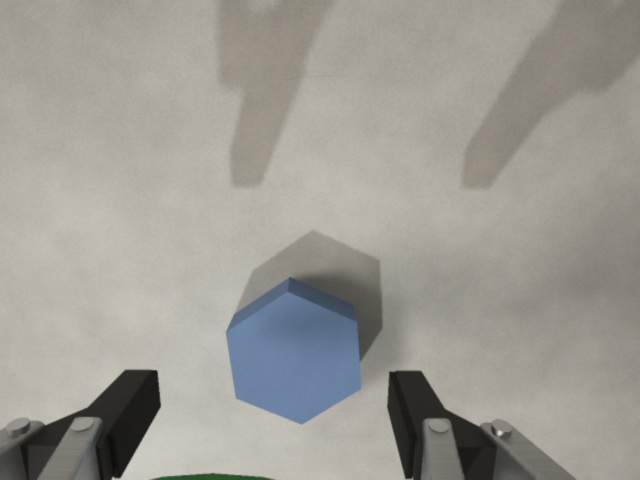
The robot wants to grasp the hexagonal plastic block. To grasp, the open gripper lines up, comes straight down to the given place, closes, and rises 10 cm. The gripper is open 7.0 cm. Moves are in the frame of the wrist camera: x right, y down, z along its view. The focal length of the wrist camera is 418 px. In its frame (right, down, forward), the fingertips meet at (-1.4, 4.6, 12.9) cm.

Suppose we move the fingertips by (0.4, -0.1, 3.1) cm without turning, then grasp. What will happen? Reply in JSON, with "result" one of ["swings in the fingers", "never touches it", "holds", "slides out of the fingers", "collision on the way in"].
{"result": "never touches it"}

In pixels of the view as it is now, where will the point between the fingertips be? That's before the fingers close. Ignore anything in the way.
(293, 356)

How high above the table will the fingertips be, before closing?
1.9 cm
